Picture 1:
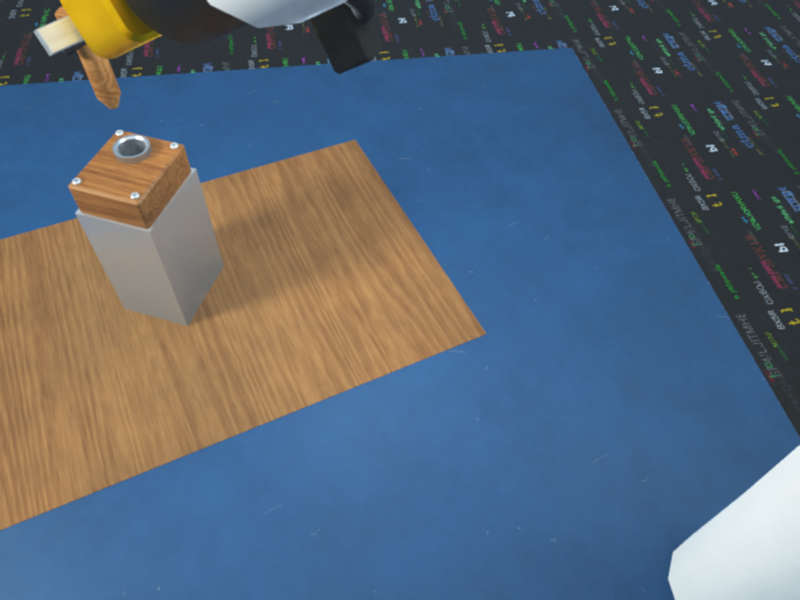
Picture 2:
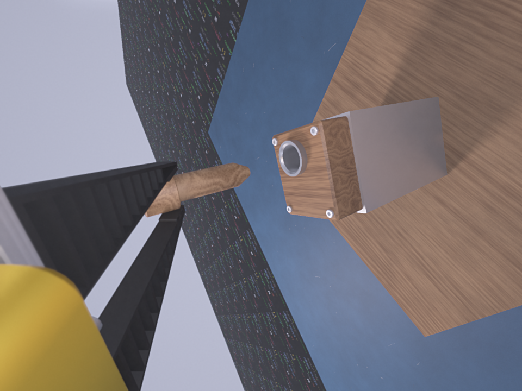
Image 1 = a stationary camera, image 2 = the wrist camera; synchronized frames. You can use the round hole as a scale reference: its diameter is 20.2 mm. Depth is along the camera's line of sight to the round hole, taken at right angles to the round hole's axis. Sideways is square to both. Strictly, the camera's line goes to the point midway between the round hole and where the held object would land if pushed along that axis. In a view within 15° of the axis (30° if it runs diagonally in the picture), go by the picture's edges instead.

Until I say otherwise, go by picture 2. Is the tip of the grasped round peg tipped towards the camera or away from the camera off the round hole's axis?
towards
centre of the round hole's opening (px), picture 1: [131, 146]
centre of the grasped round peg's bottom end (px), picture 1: [113, 106]
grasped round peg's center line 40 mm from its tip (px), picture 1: [91, 52]
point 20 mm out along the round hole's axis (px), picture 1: [122, 123]
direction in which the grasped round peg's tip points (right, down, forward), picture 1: [0.00, 0.62, 0.78]
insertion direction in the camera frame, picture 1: [-0.04, 0.60, 0.80]
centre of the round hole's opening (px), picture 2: [289, 158]
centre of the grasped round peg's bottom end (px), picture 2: [247, 171]
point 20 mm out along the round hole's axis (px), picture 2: [267, 164]
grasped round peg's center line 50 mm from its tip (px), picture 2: [172, 189]
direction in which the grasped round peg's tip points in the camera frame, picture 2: [0.85, -0.26, 0.46]
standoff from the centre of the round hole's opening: 35.1 mm
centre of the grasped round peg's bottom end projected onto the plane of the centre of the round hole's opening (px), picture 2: [289, 160]
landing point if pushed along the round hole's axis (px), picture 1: [128, 147]

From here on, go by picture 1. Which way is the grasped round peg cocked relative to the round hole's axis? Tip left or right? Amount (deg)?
right, 1°
